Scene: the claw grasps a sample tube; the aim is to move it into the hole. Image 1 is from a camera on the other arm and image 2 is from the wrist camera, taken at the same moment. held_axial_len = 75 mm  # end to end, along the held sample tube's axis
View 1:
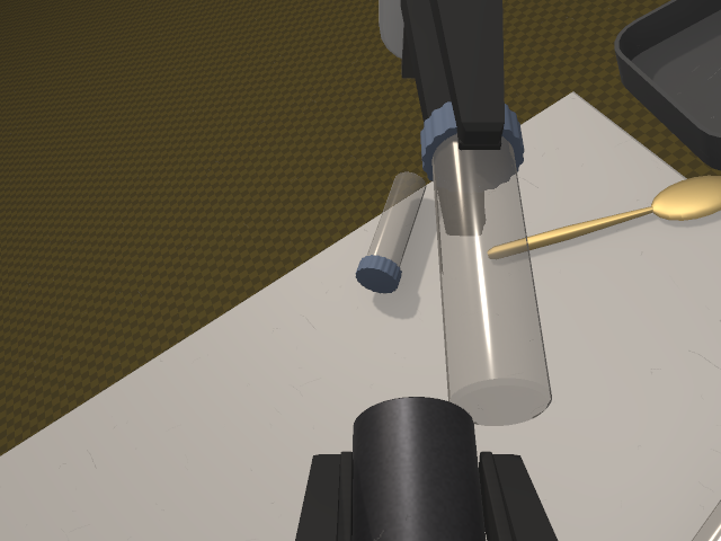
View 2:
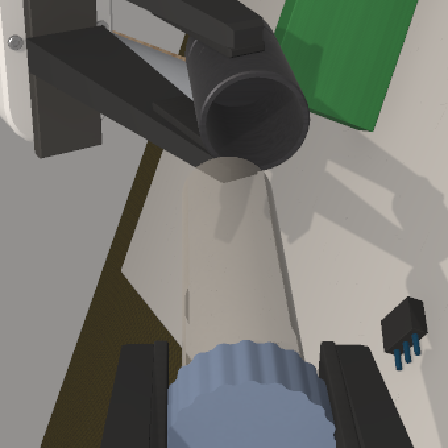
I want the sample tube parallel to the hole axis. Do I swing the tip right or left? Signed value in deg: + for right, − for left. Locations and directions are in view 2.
-4
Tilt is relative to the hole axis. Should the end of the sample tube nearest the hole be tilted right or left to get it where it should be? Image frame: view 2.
left
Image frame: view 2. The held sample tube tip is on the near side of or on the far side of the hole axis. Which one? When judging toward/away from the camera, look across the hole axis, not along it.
far side
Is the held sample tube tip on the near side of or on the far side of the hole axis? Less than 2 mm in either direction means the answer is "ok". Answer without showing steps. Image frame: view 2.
far side
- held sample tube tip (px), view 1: (500, 406)
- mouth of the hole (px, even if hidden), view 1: (413, 426)
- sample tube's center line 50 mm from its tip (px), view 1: (478, 209)
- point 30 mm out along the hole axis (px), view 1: (407, 305)
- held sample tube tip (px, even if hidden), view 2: (226, 194)
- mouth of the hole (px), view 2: (254, 123)
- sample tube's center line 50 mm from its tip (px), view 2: (240, 339)
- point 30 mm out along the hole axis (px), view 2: (277, 190)
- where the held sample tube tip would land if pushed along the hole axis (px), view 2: (226, 192)
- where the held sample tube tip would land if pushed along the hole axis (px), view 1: (501, 411)
